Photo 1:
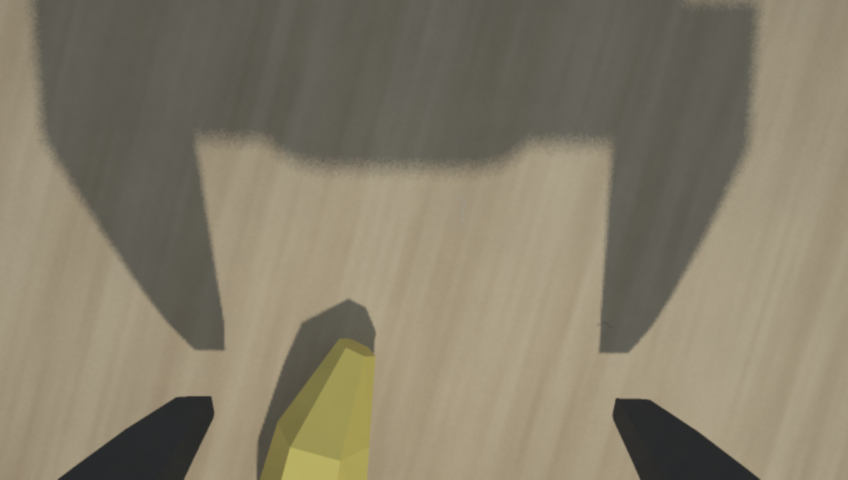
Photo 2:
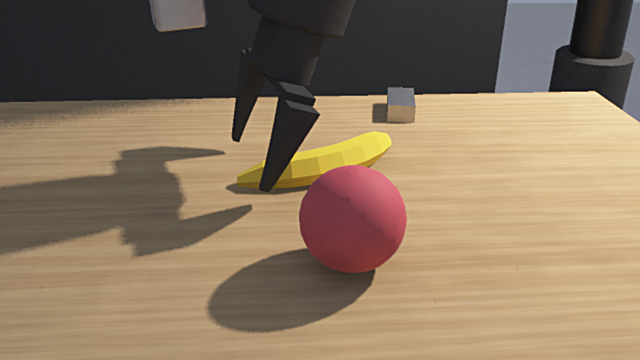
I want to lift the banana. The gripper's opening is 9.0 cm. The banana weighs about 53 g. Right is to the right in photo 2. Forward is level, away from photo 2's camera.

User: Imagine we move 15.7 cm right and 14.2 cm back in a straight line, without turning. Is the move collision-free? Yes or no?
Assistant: No
